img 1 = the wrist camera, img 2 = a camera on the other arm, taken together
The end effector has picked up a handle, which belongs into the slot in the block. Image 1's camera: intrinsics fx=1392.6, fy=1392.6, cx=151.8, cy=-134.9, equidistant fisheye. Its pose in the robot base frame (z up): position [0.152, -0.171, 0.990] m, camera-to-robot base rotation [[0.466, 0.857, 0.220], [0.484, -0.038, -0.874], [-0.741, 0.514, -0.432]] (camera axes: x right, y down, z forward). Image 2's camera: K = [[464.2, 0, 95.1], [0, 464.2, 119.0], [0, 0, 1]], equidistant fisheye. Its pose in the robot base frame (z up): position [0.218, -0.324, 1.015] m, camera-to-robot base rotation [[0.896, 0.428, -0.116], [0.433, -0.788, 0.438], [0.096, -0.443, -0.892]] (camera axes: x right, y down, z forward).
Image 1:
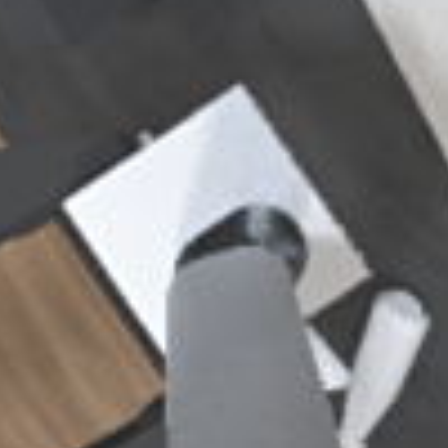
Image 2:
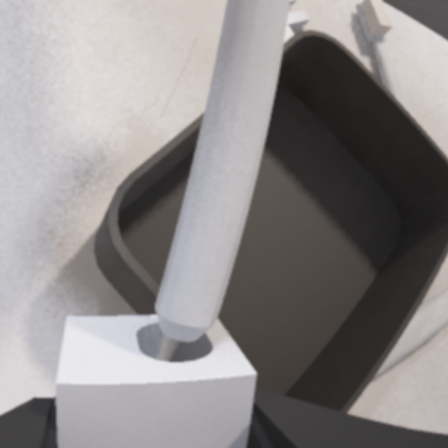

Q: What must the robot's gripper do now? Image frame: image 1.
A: Swing the handle's rear end 5° to the left and 12° toward the top of the picture, pivoting on its leading end. Roll it 16° anticlockwise, as seen from its rear end. Move the handle 1.6 mm to the right and 1.9 mm toward the top of the picture. Then slide it straight in.
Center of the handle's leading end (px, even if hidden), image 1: (227, 281)
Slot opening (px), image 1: (240, 264)
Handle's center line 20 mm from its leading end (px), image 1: (235, 335)
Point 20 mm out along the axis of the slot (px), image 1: (233, 279)
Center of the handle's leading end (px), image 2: (180, 329)
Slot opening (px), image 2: (173, 340)
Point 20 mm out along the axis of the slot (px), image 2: (177, 229)
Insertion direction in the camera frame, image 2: [0.00, 1.00, -0.05]
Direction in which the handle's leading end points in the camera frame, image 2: [-0.23, 0.97, -0.01]
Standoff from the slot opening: 3.0 mm
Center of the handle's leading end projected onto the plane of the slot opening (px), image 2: (179, 345)
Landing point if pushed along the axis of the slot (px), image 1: (228, 279)
